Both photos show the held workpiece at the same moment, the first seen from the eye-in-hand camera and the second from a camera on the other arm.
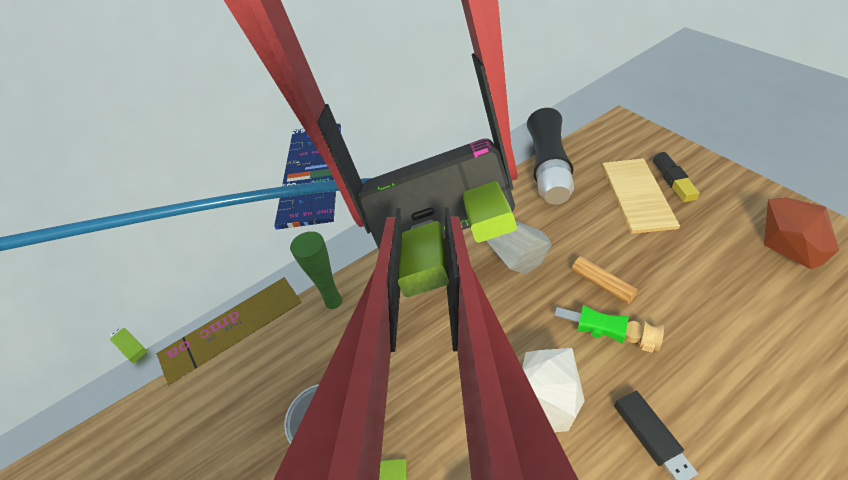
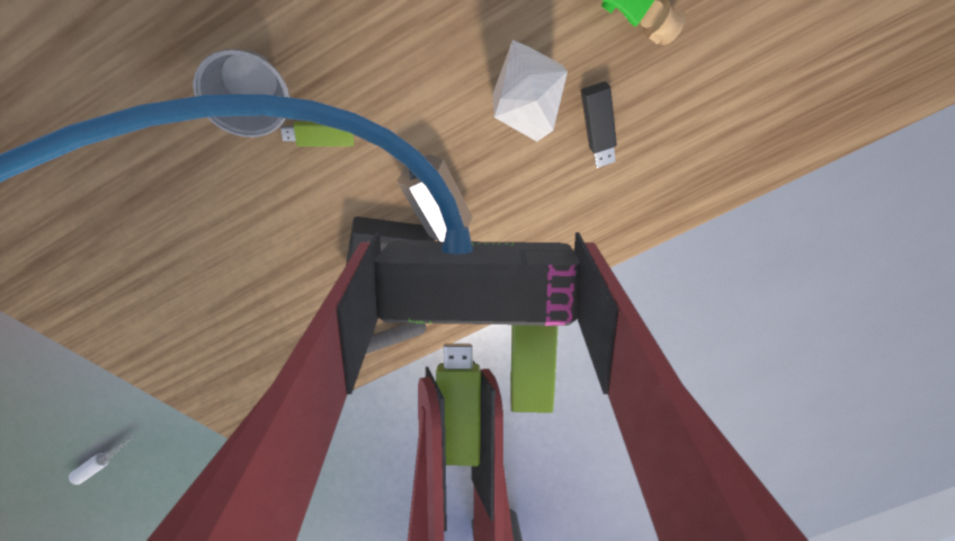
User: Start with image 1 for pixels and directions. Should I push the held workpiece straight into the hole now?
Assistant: Yes. It's lined up and straight, so guide it straight in.
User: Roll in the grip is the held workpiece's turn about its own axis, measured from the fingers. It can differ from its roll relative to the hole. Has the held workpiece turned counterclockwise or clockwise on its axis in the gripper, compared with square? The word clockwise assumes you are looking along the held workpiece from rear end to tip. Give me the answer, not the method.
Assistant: Counterclockwise
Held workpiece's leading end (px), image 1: [422, 225]
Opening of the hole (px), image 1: [423, 213]
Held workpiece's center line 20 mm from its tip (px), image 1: [423, 252]
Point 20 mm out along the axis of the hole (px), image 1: [422, 236]
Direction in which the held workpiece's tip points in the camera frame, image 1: [-0.01, -0.40, 0.92]
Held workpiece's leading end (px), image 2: [458, 344]
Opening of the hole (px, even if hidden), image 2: [457, 307]
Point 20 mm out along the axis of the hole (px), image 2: [458, 373]
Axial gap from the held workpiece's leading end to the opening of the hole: 11 mm
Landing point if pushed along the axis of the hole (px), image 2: [457, 307]
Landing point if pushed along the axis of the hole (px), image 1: [423, 213]
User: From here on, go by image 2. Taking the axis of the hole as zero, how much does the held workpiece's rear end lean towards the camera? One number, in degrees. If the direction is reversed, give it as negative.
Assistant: 0
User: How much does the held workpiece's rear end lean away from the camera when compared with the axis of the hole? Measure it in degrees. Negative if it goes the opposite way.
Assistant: 0
